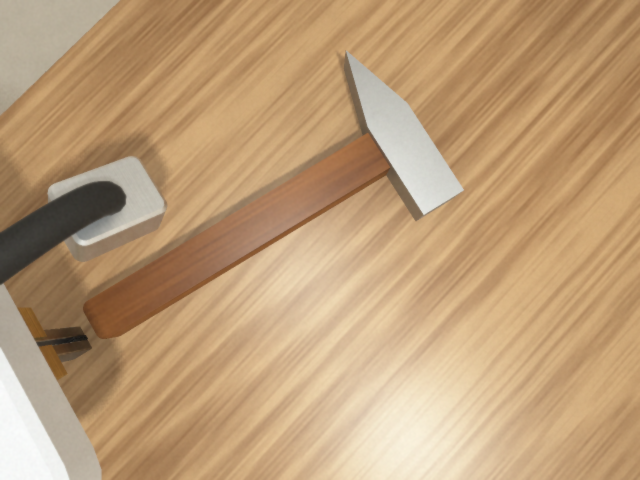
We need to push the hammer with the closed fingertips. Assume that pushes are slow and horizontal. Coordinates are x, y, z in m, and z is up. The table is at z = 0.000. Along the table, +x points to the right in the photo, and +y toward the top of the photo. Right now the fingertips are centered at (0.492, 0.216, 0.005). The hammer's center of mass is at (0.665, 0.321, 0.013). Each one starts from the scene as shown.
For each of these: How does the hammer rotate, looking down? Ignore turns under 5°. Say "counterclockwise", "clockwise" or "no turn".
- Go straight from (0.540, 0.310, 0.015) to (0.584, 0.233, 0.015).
counterclockwise
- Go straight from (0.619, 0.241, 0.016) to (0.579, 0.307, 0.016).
clockwise
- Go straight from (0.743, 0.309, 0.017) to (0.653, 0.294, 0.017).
clockwise
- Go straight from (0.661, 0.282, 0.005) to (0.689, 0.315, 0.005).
counterclockwise
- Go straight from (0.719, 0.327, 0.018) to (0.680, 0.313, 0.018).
clockwise
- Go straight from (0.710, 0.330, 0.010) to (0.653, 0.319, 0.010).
no turn
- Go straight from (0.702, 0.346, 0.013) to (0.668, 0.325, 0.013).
no turn
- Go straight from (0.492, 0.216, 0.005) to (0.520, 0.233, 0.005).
no turn
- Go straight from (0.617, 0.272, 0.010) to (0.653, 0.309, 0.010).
clockwise
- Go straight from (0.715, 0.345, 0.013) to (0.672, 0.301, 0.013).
clockwise
